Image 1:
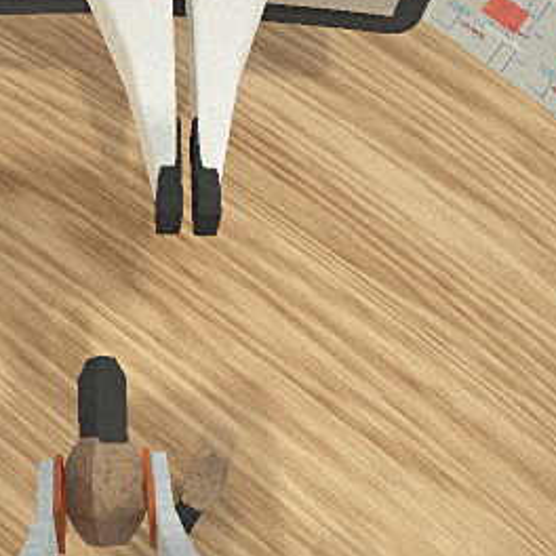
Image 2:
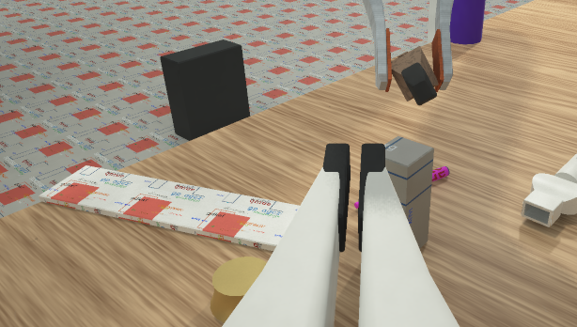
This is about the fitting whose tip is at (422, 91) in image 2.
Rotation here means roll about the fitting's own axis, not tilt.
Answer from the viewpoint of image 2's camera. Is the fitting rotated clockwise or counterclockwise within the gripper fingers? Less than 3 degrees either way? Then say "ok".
counterclockwise
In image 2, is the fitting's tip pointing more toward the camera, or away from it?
toward
